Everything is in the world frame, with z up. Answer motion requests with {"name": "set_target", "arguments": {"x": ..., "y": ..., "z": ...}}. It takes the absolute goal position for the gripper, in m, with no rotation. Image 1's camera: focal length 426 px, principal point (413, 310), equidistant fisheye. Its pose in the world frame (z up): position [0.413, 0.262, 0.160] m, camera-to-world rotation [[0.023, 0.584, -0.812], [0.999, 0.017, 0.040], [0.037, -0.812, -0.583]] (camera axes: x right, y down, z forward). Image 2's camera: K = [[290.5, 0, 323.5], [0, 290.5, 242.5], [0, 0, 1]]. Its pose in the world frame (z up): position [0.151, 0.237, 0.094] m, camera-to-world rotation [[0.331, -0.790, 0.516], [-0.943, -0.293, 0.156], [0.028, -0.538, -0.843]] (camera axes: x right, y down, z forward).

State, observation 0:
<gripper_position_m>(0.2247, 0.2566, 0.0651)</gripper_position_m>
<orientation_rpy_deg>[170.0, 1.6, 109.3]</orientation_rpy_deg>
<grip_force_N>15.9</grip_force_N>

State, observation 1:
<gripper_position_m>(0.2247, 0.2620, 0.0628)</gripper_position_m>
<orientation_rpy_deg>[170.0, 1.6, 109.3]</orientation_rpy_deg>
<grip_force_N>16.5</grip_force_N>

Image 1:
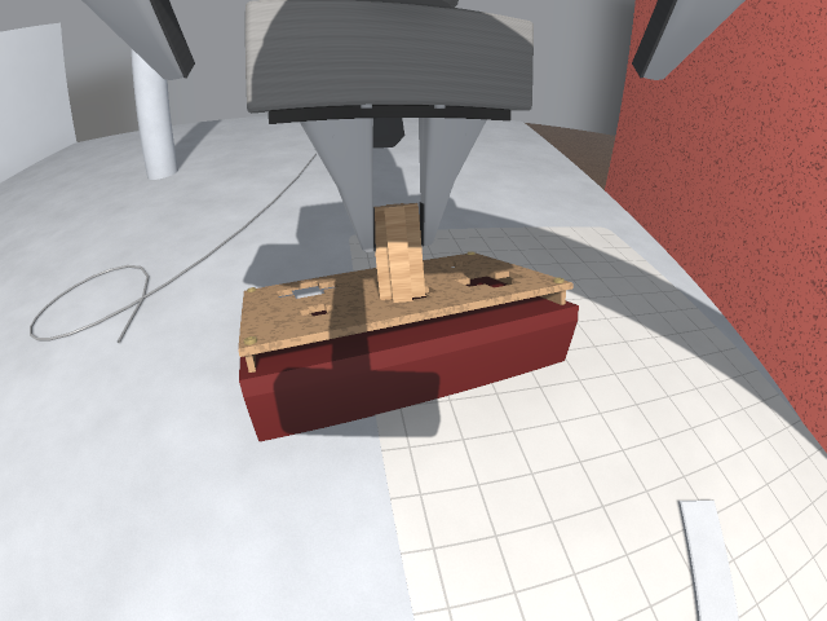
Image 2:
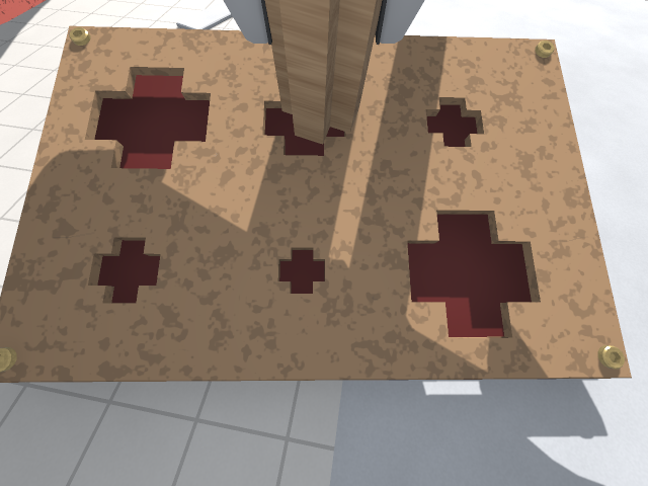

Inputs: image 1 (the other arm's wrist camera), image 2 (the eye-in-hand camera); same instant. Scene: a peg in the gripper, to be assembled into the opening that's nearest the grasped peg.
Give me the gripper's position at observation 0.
(0.2247, 0.2566, 0.0651)
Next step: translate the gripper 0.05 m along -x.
{"name": "set_target", "arguments": {"x": 0.1747, "y": 0.2620, "z": 0.0628}}
